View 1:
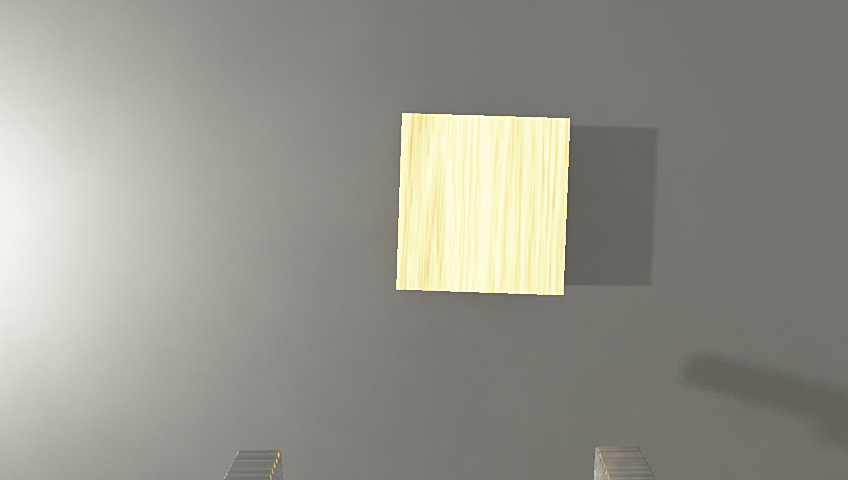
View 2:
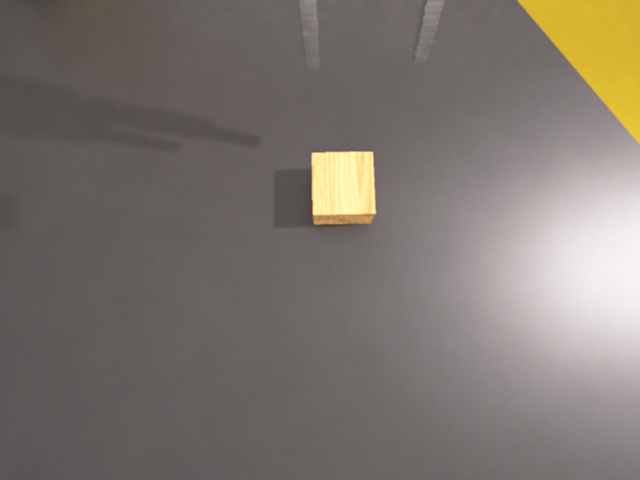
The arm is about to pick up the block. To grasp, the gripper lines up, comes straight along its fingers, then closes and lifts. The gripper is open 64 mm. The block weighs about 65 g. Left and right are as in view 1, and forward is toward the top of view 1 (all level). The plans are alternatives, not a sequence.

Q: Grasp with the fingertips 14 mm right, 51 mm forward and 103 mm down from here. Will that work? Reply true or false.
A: true

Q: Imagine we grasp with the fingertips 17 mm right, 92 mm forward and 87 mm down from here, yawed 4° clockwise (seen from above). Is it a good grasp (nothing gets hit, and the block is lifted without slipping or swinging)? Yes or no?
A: No

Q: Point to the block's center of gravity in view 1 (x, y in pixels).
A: [479, 205]

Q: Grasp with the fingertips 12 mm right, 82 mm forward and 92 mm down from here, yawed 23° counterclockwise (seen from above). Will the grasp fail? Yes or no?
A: Yes

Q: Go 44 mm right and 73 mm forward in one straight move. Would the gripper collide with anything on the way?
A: No

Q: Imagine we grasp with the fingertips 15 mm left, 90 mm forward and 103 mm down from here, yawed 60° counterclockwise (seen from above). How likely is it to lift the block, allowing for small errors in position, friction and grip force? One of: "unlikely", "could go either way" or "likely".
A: unlikely
